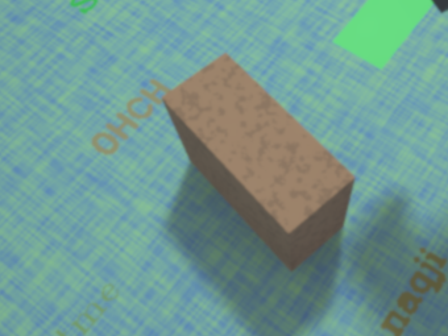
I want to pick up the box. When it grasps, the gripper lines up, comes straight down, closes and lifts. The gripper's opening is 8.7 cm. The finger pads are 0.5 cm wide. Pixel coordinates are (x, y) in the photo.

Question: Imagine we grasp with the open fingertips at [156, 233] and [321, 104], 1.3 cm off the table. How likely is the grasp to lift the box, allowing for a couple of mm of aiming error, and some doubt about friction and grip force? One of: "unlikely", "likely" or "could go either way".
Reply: likely
